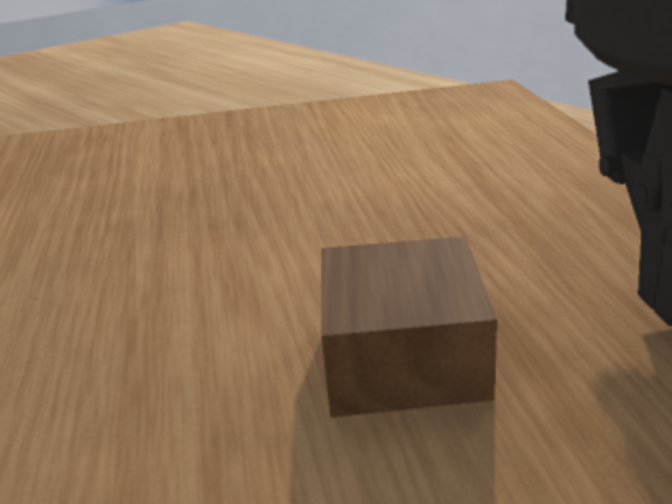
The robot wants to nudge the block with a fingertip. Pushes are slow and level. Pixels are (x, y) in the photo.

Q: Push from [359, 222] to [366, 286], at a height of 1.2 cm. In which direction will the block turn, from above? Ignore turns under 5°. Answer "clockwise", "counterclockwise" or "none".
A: counterclockwise

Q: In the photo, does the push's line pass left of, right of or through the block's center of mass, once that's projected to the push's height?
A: Left of it

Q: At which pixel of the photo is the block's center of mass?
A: [403, 319]

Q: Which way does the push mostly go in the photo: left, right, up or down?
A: down
